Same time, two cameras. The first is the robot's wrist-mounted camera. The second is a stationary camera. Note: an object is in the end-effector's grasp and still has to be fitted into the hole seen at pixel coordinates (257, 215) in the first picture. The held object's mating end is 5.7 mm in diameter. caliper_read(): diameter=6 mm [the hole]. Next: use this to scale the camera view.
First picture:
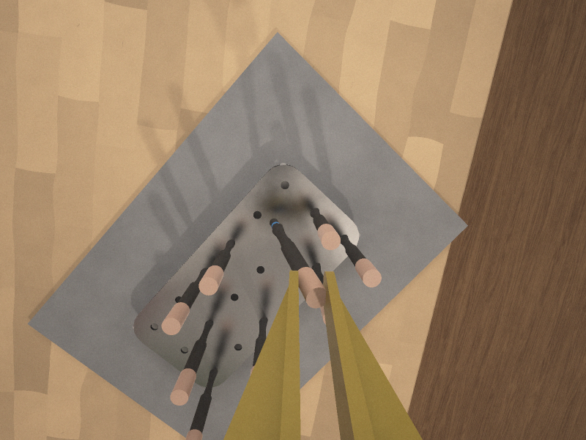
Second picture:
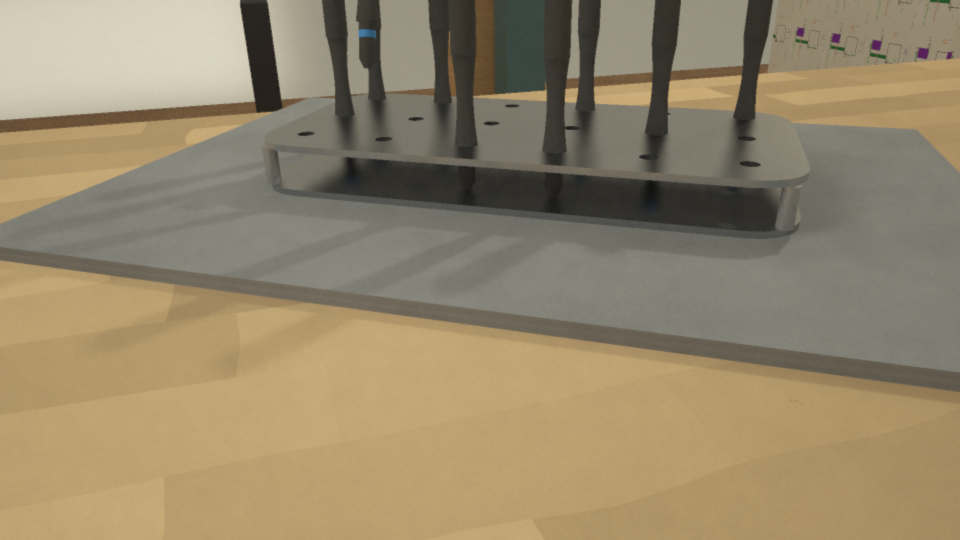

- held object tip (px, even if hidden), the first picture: x=272, y=220
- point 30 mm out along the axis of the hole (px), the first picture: x=254, y=223
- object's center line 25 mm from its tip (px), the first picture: x=280, y=234
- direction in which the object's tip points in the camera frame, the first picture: [-0.24, -0.33, 0.91]
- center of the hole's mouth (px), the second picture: x=383, y=139
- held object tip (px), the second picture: x=367, y=68
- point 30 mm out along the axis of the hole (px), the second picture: x=376, y=47
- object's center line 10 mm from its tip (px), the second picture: x=367, y=37
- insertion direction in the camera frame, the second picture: [0.01, 0.90, 0.43]
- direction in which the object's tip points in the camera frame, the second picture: [-0.02, 0.98, 0.19]
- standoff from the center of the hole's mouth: 0.022 m
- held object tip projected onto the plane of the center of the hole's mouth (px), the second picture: x=373, y=131
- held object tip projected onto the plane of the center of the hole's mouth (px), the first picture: x=273, y=215
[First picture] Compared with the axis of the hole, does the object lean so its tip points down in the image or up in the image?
up
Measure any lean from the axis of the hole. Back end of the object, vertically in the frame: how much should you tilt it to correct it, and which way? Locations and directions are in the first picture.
8°, up
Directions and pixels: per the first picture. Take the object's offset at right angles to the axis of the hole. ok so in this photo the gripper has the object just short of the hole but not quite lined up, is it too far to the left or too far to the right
too far to the right
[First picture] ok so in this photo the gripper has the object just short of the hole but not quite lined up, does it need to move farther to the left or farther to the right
farther to the left
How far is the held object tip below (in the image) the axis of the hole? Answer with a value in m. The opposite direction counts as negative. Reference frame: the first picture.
0.000
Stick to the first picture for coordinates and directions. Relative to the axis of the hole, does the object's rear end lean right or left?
right
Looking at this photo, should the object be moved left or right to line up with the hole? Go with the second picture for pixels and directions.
It should be moved right.
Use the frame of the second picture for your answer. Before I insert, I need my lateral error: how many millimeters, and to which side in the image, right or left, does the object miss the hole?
3 mm, left
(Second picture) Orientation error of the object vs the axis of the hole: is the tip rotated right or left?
left
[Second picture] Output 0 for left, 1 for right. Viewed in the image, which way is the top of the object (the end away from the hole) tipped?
1
